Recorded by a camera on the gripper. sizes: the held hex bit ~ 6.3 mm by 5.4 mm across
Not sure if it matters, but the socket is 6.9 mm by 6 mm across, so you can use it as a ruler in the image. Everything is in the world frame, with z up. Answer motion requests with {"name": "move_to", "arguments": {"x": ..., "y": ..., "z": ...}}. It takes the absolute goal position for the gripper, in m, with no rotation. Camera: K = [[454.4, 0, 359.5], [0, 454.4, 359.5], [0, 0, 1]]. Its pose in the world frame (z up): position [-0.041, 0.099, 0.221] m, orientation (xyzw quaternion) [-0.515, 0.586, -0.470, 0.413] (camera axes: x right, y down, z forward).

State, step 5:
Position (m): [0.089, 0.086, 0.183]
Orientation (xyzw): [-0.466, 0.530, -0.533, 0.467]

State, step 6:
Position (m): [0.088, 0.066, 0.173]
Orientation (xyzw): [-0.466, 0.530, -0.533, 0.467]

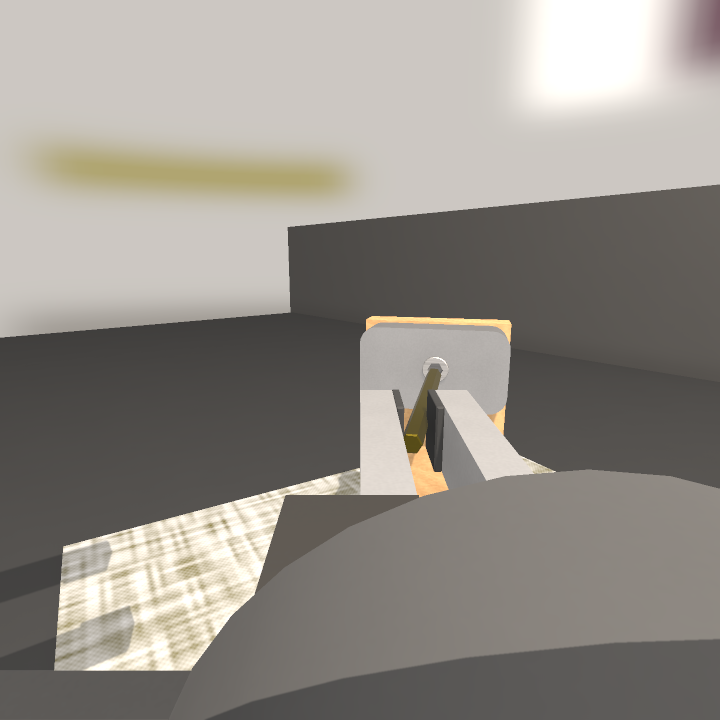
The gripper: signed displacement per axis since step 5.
[-0.001, -0.020, -0.010]

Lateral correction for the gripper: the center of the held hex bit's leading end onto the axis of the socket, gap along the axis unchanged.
{"name": "move_to", "arguments": {"x": 0.088, "y": 0.066, "z": 0.173}}
